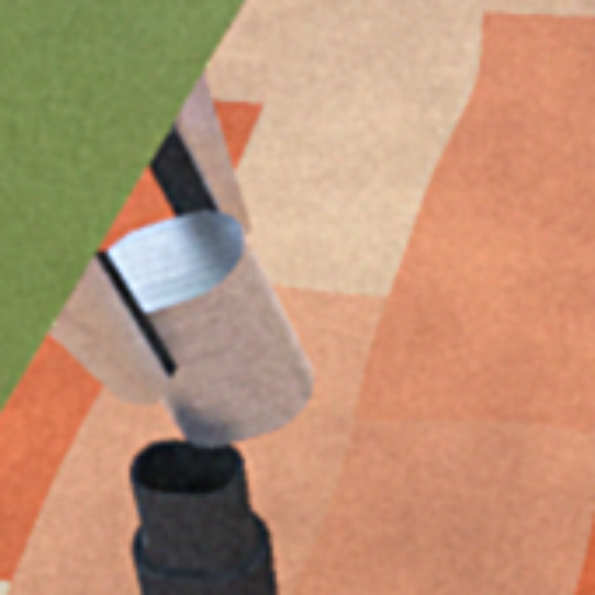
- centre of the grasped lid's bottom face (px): (245, 397)
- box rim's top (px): (186, 467)
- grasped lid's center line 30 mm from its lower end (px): (179, 282)
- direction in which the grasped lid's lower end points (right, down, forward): [0.33, 0.58, 0.75]
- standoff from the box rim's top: 5 mm
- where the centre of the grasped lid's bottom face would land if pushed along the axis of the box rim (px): (248, 418)

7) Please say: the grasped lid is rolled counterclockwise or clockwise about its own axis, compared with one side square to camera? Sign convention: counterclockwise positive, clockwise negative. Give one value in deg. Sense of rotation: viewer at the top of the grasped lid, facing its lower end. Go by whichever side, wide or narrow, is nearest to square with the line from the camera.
-19

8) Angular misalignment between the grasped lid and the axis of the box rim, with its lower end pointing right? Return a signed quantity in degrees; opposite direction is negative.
16

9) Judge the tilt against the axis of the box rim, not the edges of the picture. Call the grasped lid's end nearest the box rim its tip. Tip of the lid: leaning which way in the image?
Right

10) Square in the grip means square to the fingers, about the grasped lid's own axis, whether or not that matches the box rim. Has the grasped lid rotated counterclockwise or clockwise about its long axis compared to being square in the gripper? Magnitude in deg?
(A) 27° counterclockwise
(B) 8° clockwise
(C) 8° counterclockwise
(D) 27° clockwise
A

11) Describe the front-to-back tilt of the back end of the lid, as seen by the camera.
Leaning toward the camera

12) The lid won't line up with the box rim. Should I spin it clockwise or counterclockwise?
Spin it 11° clockwise.

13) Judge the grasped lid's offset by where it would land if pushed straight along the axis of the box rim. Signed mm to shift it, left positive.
12 mm

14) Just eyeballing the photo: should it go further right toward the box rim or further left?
It should go further left.

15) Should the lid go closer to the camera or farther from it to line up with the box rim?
Closer

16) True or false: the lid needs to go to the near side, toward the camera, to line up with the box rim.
True
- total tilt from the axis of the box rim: 16°
